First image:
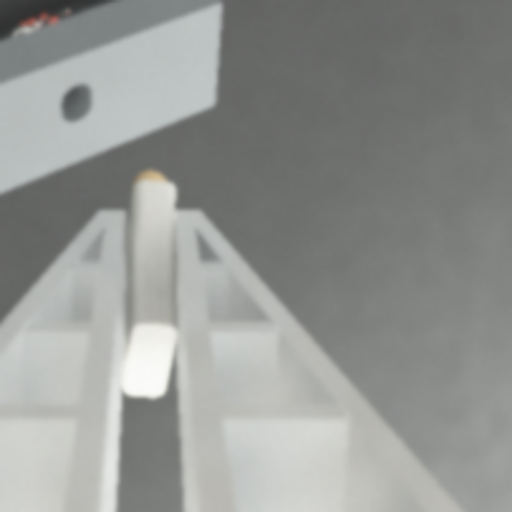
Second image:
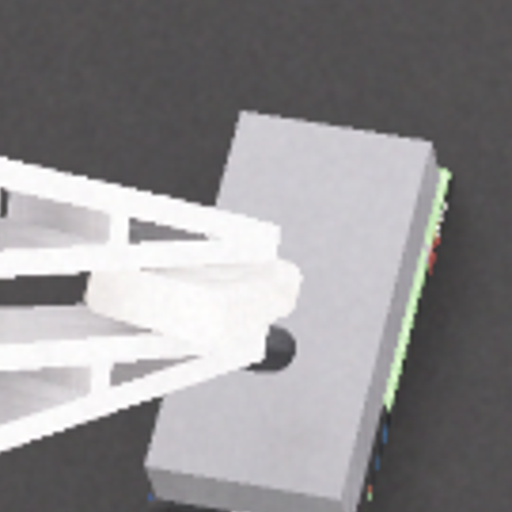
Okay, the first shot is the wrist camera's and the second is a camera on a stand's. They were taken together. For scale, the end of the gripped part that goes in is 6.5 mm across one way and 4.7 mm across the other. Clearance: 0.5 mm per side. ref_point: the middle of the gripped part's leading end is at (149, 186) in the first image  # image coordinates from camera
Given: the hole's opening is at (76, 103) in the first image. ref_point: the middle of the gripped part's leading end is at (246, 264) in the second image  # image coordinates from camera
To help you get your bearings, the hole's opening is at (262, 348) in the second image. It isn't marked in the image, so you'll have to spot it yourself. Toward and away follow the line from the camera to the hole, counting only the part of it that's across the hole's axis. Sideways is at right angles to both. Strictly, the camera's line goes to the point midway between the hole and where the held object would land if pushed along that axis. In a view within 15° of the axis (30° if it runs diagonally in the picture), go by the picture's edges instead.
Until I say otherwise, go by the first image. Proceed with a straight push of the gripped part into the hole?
Not yet. Swing the gripped part's tail end 27° right and 18° away from the camera, pivoting on its tip. Twist it 7° counterclockwise, as seen from its tail end. Shift the gripped part 1.2 mm towards the camera. Then push it straight in.
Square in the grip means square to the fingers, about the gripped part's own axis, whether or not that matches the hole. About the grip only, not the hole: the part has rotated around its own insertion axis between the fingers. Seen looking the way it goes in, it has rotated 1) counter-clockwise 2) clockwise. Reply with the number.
2
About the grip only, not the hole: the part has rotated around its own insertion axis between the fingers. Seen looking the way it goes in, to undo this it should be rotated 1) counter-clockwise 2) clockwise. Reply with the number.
1
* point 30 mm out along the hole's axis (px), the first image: (178, 222)
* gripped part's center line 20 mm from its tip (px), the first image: (149, 288)
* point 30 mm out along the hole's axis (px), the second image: (223, 233)
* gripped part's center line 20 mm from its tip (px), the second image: (191, 287)
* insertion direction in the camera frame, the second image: [0.05, 0.48, 0.87]
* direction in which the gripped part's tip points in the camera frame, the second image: [0.18, -0.04, 0.98]
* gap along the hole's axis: 20.9 mm
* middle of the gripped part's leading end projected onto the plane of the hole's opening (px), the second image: (273, 344)
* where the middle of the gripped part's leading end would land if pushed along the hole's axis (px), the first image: (80, 106)
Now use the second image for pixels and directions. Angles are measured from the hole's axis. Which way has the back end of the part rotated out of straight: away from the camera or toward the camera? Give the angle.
Toward the camera, 27°
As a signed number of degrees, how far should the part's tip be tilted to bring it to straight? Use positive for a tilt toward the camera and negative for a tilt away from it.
+27°
